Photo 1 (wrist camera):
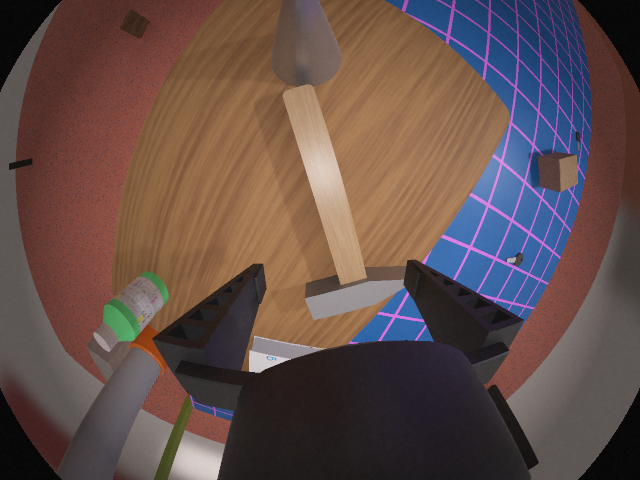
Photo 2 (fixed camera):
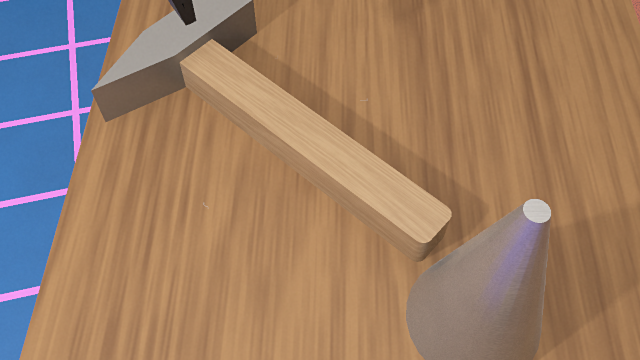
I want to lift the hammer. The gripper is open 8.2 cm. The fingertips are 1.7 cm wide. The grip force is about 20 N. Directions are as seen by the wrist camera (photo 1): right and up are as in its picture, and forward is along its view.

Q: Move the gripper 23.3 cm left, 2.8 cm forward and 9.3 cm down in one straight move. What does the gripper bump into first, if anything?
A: The bottle

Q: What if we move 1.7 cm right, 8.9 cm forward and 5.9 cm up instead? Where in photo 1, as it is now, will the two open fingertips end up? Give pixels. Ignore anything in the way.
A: (305, 200) and (386, 200)

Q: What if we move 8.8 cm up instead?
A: (269, 130) and (398, 132)

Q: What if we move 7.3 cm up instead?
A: (267, 152) and (401, 152)

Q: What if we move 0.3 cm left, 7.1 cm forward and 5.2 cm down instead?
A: (283, 318) and (371, 316)
